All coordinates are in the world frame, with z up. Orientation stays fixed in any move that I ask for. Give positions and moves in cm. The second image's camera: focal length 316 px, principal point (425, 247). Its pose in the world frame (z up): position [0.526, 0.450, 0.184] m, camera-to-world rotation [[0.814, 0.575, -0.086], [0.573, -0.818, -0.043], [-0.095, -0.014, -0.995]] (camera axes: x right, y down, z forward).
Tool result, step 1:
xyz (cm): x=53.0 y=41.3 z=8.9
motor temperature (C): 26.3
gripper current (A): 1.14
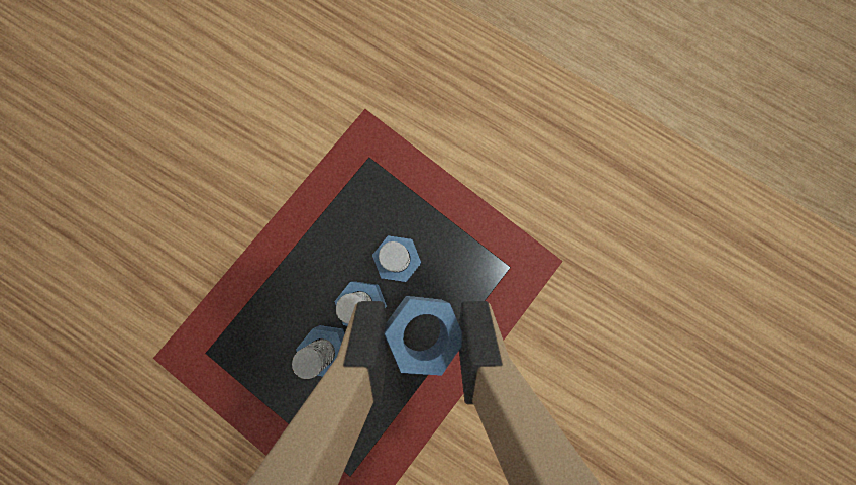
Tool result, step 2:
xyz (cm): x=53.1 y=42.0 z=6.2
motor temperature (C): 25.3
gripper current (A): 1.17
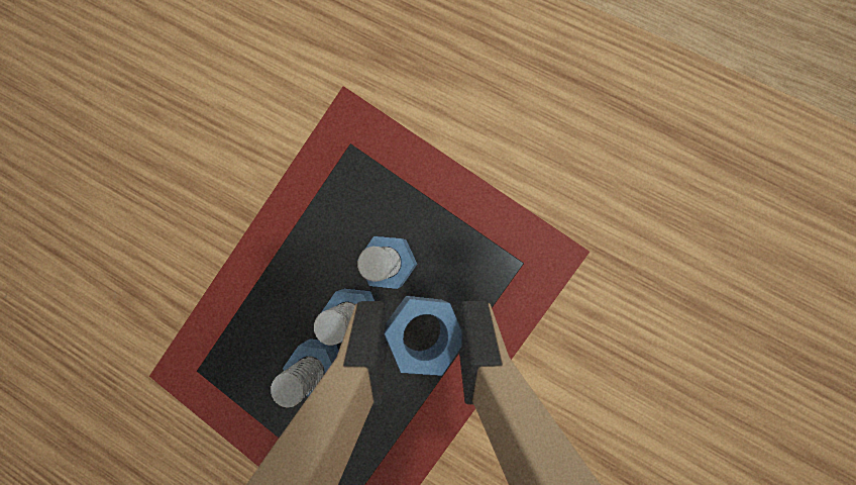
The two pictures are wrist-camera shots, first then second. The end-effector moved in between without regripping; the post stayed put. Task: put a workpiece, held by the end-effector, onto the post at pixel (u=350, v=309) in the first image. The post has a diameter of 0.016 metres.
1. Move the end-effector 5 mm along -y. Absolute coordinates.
x=53.1 y=41.5 z=6.2

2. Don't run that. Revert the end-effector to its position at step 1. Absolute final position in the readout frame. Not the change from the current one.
x=53.0 y=41.3 z=8.9
